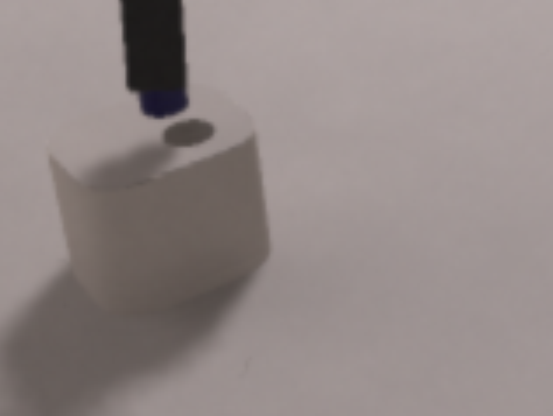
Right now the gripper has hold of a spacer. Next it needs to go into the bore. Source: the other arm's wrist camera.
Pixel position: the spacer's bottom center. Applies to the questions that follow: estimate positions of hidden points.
(164, 105)
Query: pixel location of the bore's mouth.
(188, 133)
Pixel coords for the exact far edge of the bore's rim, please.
(186, 120)
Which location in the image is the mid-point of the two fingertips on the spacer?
(157, 72)
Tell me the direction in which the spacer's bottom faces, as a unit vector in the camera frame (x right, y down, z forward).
[0.07, 0.87, 0.49]
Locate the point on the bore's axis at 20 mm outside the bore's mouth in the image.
(176, 52)
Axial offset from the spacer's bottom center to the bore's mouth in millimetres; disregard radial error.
7.7 mm
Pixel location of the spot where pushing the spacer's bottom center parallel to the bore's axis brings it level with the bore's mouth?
(169, 136)
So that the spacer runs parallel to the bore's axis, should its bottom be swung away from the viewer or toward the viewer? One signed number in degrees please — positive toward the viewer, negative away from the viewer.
+1.0
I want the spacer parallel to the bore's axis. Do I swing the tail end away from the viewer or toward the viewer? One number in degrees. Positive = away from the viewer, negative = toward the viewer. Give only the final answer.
+1.0
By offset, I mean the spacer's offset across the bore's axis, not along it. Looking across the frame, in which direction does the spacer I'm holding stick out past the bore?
To the left.
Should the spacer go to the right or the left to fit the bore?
It should go to the right.
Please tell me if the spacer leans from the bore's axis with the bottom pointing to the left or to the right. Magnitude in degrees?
0.1° right
